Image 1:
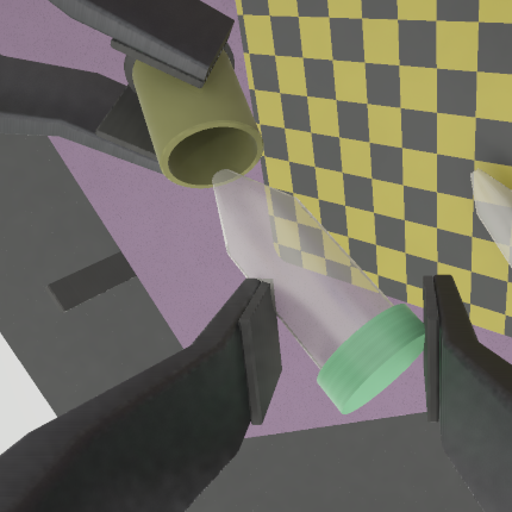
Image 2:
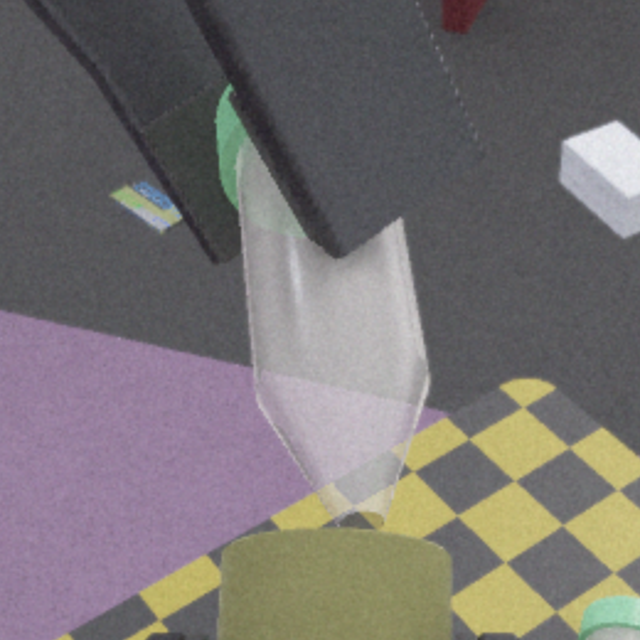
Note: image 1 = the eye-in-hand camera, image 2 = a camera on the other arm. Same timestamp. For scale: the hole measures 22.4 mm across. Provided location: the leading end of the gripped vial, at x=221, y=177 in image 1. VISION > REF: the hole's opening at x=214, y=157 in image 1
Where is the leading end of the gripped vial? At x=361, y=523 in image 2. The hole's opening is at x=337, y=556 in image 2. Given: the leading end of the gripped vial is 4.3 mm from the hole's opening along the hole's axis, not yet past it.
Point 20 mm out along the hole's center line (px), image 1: x=237, y=221
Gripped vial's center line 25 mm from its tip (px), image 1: x=279, y=244
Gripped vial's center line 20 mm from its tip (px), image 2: x=342, y=384
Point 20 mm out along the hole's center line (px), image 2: x=341, y=391
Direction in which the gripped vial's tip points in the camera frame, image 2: [0.15, 0.88, -0.46]
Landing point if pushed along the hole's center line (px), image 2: x=360, y=559
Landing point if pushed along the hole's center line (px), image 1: x=216, y=164
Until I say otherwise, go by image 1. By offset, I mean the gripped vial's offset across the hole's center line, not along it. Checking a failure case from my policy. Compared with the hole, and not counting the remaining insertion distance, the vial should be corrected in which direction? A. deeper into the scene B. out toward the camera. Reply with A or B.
B
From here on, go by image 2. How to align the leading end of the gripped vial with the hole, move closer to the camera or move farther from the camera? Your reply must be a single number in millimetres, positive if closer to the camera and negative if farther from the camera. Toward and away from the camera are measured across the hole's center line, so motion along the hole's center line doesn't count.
1.1
